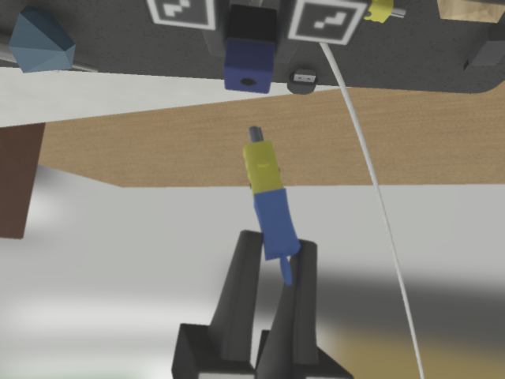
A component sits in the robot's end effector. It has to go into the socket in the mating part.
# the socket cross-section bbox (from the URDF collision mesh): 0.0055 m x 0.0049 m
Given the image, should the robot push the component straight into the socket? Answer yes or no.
No. Tilt the component's tail end 14.9 degrees to the left and 10.9 degrees away from the viewer, pivoting on its tip. Twist it 3.1 degrees clockwise, as seen from its tail end. Move the component 3.4 mm to the left and 19.7 mm toward the viewer. Then slide it straight in.
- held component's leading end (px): [253, 129]
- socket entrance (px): [247, 82]
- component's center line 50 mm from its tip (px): [283, 258]
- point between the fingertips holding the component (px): [280, 235]
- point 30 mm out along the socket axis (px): [239, 169]

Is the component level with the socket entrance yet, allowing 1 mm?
no
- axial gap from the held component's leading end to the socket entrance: 8.0 mm
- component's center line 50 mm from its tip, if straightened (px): [242, 264]
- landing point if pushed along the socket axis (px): [254, 109]
